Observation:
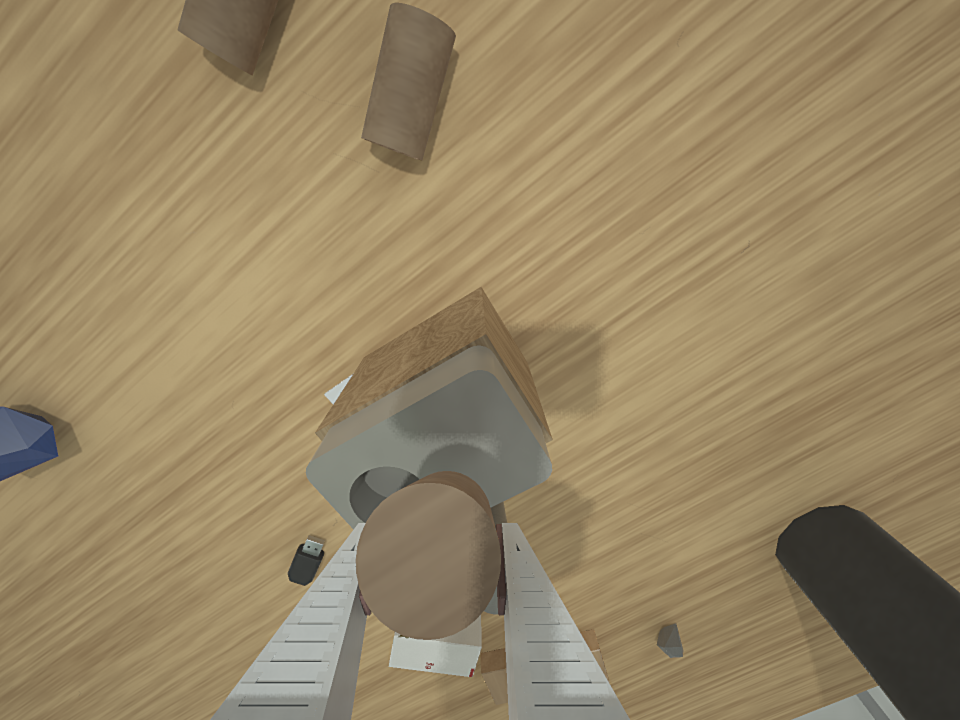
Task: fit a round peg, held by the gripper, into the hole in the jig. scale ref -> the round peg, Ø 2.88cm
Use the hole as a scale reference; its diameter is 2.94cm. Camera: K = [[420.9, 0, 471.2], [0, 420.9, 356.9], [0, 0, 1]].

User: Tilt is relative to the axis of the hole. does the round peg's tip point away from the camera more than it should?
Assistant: yes
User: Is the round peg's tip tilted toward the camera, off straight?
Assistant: No.
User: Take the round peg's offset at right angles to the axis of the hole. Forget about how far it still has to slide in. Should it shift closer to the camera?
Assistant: No
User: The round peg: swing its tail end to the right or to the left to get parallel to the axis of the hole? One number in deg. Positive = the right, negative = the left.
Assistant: 7
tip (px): (446, 517)
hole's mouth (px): (389, 500)
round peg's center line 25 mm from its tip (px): (439, 533)
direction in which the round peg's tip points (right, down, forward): [0.01, 0.22, 0.98]
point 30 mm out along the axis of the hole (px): (371, 568)
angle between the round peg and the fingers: 48 degrees
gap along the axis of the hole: 19 mm
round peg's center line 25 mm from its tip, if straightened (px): (440, 587)
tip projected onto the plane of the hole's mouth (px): (449, 479)
